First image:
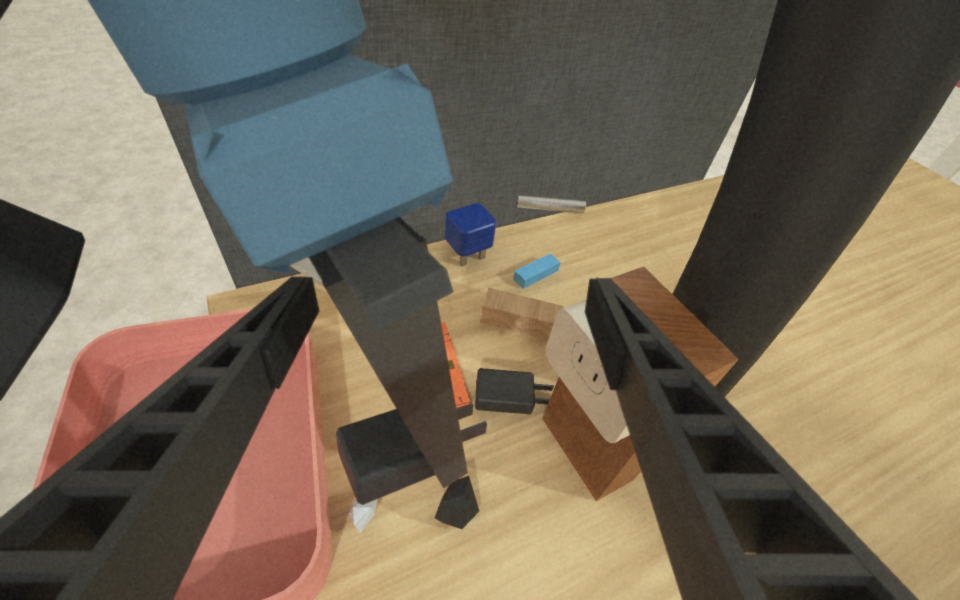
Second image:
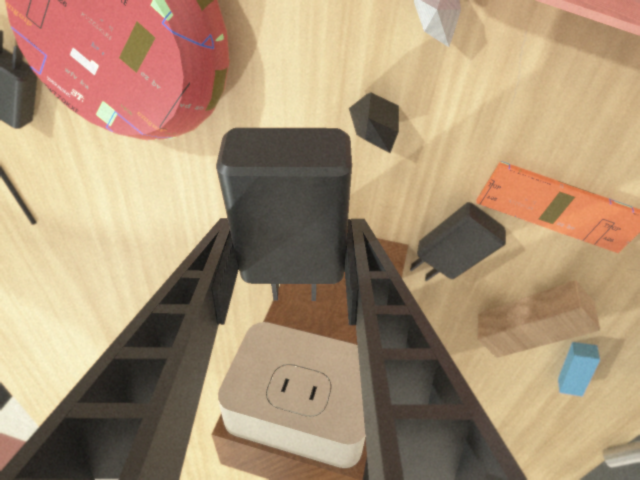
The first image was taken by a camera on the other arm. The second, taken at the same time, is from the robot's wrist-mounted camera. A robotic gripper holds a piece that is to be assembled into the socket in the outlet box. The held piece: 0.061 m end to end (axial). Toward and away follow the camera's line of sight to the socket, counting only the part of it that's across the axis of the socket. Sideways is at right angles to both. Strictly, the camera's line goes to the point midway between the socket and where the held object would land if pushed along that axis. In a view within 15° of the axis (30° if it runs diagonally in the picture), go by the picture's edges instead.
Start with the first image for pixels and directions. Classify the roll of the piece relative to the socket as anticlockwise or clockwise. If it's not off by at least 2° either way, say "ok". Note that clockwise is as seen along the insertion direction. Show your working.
Across its tip, its midline runs from x=471, y=407 to x=487, y=427
Matched to the socket, that would run from x=472, y=405 to x=486, y=430
So it's rolled about 16° anticlockwise
Answer: anticlockwise

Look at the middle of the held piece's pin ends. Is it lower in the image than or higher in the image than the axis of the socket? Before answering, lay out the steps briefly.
Tip at x=479, y=417, socket at x=587, y=368
Gap along the axis ≈ 63.6 mm
Pushed straight in, it lands at x=589, y=369
Its miss has a component of 1.9 px toward the bottom of the picture
Scale that way ≈ 2.01 px/mm
Offset = 1.9 / 2.01 = 0.9 mm
Answer: lower

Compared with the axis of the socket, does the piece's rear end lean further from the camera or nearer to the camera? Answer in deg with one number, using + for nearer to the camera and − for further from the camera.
+6

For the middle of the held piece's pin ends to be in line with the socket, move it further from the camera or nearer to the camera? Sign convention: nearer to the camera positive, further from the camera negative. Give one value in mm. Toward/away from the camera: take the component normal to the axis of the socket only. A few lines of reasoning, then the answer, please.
The first image: tip at x=479, y=417, socket at x=587, y=368
The second image: tip at x=295, y=293, socket at x=299, y=389
Let g be the gap along the axis, d the offset away from the first image's camera, and s the offset downward in the first image
s ≈ 0.9 mm
In the first image it looks 54.3 mm out along the axis: 0.86 g + 0.51 d = 54.3
In the second image it looks -1.1 mm across the axis (right is positive): 0.66 d - 0.75 s = -1.1
Solving: g = 63.5 mm, d = -0.6 mm
Answer: -0.6

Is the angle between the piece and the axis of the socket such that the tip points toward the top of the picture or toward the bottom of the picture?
down

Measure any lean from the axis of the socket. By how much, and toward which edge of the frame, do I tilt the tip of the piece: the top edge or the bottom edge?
3° toward the top edge
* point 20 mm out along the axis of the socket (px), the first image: x=555, y=381
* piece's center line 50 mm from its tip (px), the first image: x=373, y=456
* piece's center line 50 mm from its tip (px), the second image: x=287, y=182
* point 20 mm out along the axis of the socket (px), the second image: x=298, y=364
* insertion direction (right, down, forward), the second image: [-0.03, 0.73, 0.68]
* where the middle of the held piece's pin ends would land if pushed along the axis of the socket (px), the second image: x=296, y=388

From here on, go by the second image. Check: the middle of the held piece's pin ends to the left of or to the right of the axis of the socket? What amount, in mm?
left, 1.1 mm

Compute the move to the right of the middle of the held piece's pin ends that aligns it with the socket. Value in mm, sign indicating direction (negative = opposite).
+1.1
